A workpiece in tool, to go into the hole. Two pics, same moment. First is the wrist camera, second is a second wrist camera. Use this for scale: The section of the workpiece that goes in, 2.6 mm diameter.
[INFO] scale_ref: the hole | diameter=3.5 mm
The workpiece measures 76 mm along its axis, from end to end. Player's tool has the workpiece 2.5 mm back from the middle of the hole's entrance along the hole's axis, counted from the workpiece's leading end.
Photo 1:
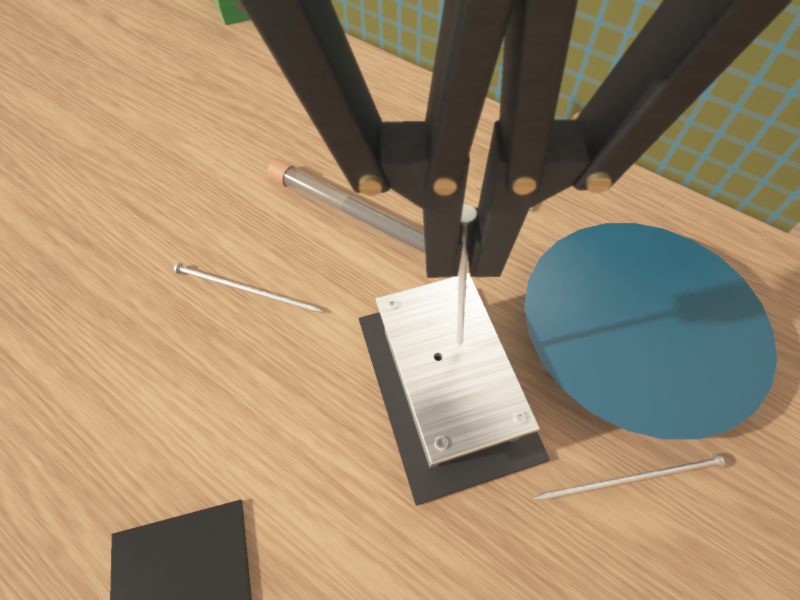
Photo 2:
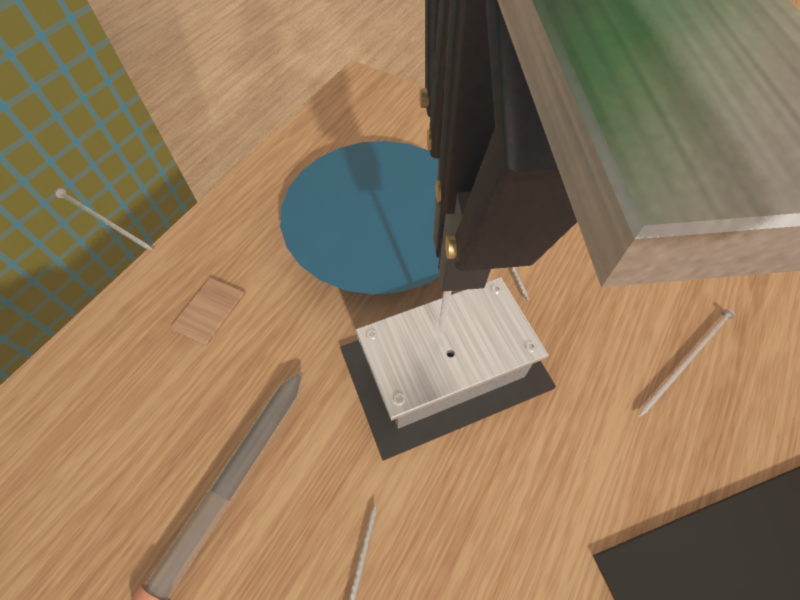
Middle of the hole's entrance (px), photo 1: [438, 356]
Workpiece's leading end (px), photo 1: [459, 345]
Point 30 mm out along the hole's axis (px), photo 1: [443, 319]
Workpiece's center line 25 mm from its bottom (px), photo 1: [461, 313]
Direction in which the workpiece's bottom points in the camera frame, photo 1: [0.08, 0.52, 0.85]
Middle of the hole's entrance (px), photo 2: [450, 353]
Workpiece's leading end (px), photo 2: [440, 333]
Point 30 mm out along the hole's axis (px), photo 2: [458, 318]
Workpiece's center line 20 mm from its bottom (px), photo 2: [443, 313]
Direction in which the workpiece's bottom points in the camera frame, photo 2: [0.02, 0.43, 0.90]
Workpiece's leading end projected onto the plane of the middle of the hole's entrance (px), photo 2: [440, 336]
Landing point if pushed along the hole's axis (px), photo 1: [458, 348]
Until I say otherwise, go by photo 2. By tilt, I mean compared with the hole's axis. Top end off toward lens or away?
toward
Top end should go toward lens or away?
away
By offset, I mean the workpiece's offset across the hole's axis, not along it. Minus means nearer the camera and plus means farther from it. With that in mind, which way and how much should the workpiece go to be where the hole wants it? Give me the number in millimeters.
-7 mm
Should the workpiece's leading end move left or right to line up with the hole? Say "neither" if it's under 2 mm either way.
Right
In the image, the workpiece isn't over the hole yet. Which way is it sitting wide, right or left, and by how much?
Left, 6 mm
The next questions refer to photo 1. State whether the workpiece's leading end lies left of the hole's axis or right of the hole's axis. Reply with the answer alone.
Right
